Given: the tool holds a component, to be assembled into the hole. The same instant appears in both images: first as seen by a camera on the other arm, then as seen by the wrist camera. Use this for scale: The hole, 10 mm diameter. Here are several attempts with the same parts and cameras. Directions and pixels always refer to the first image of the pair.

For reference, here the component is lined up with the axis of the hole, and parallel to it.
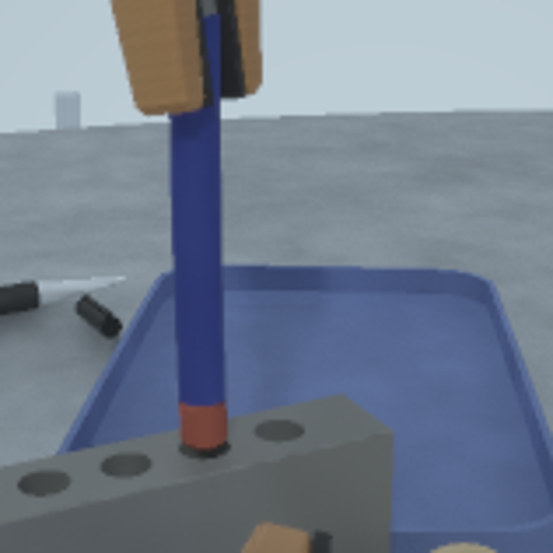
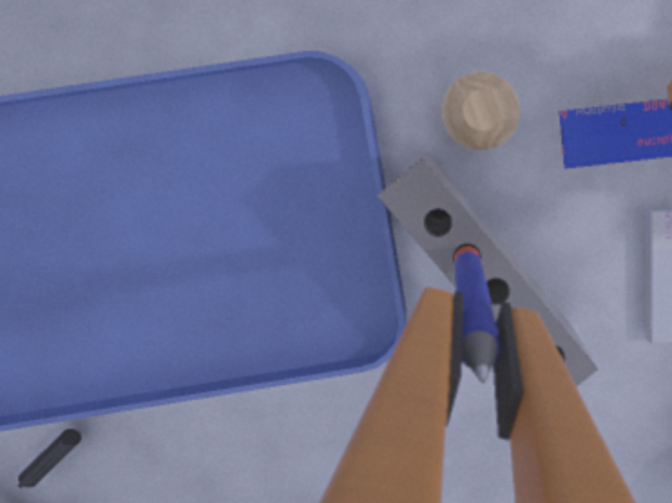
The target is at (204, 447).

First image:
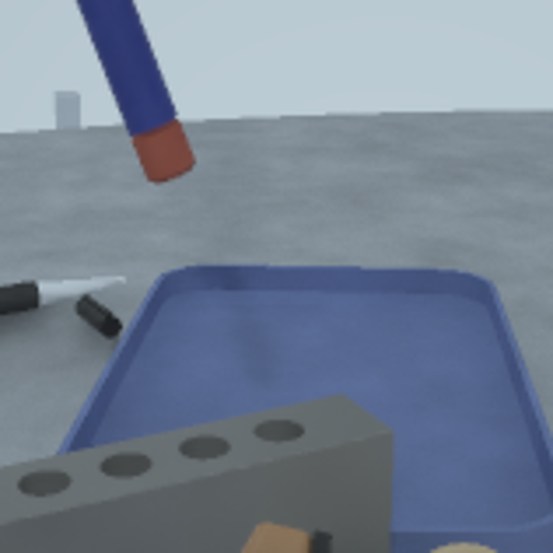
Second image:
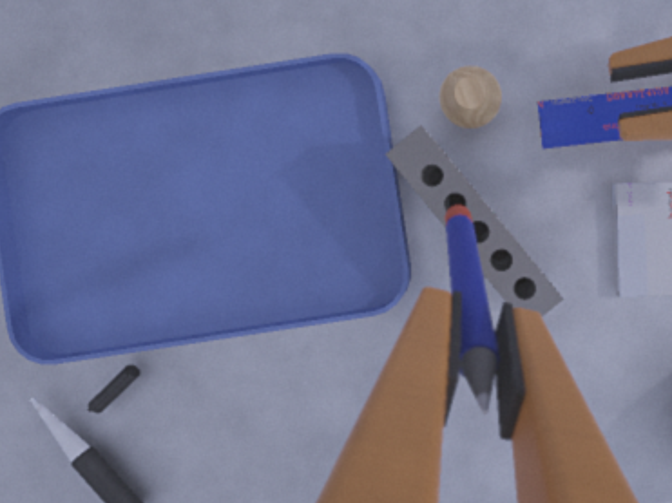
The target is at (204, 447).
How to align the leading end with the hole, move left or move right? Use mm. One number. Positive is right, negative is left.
3.9
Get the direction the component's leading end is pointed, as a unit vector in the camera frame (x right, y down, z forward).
[0.31, 0.87, 0.39]
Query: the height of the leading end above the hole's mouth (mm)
53.5

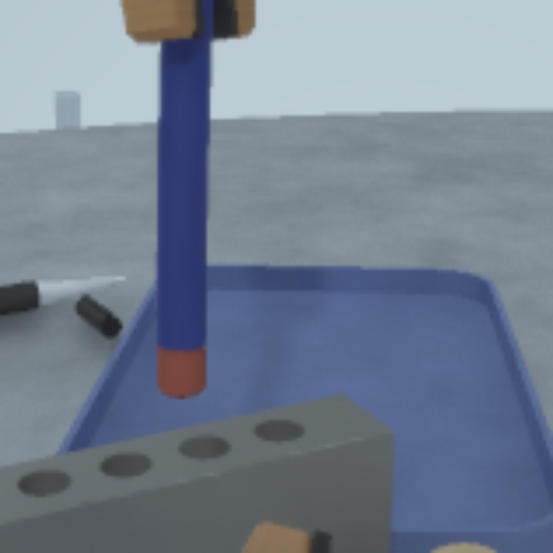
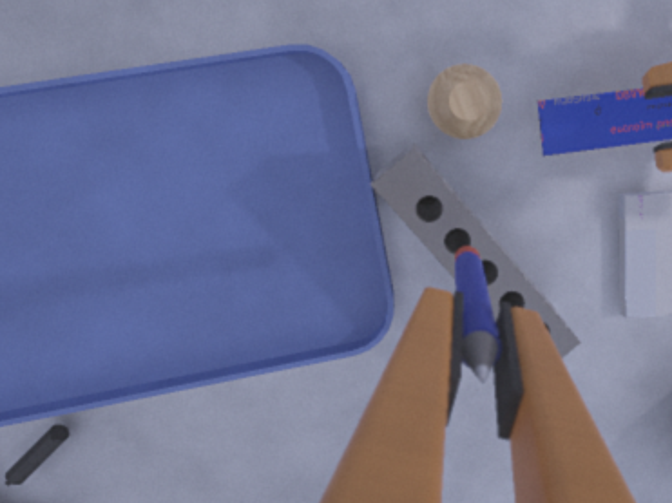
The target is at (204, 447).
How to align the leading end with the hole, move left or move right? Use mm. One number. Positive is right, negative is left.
3.9
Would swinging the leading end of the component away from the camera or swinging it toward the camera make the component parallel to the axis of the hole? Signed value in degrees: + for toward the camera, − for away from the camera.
-4
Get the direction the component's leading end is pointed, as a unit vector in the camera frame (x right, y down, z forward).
[-0.06, 0.95, 0.30]
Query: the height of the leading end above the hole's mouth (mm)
12.4

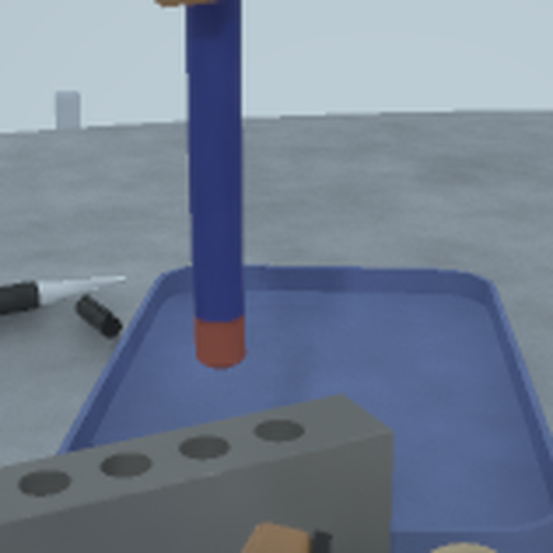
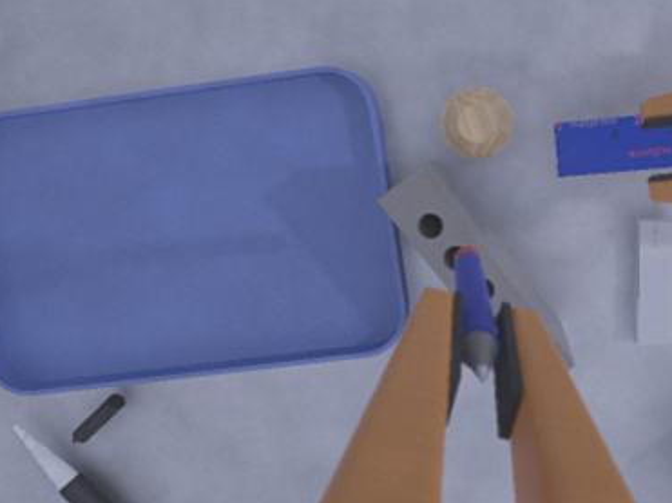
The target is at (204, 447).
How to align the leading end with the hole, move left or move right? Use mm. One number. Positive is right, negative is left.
-3.7
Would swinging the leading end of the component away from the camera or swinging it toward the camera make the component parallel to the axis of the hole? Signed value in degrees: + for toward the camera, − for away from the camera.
5
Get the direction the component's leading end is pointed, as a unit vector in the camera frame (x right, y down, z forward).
[-0.03, 0.90, 0.43]
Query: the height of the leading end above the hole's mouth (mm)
20.7

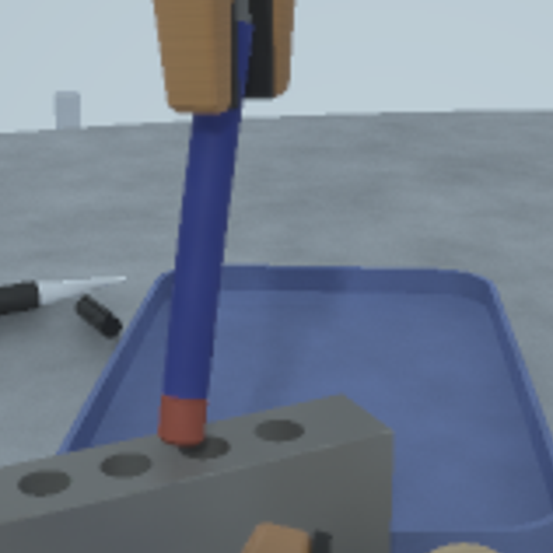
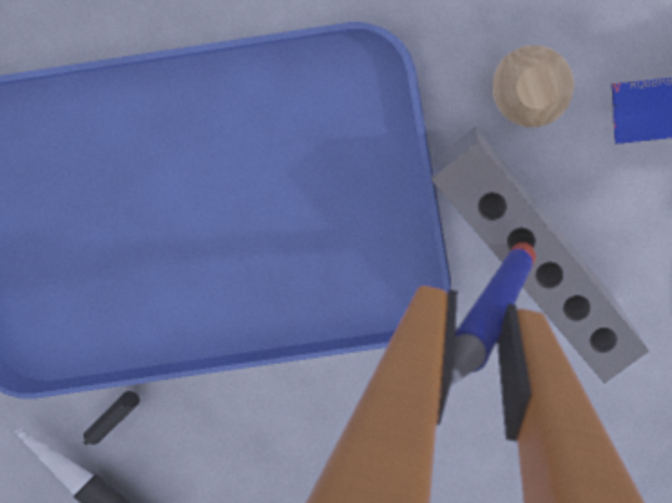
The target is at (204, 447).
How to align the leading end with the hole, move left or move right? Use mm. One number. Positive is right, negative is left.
4.6
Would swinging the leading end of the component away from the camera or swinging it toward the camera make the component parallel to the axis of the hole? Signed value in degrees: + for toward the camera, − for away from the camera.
-12
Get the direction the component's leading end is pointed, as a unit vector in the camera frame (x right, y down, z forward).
[-0.13, 0.98, 0.13]
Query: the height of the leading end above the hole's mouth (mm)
1.0

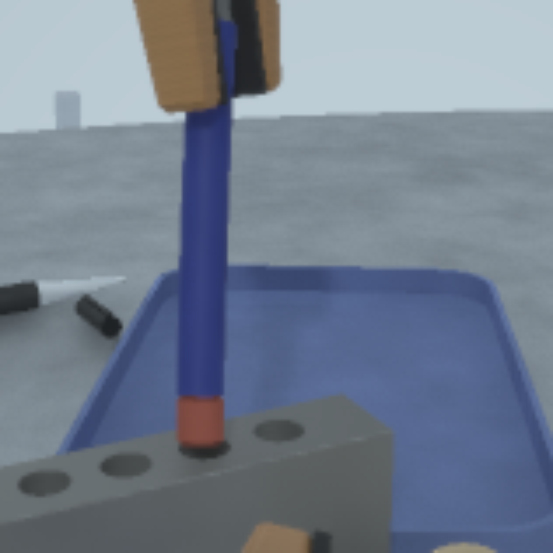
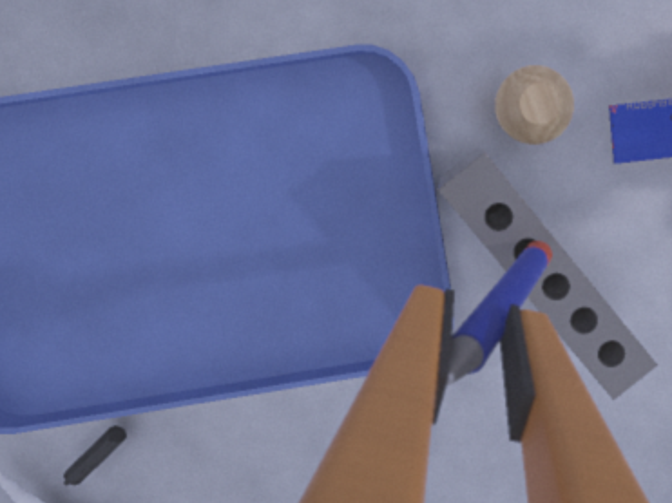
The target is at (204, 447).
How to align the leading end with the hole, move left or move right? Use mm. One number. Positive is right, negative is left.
0.9
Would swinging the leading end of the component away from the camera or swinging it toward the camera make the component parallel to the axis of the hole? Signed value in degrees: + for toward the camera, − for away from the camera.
-20
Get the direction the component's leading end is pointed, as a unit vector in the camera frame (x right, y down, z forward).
[-0.02, 1.00, 0.01]
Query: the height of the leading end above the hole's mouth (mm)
2.5
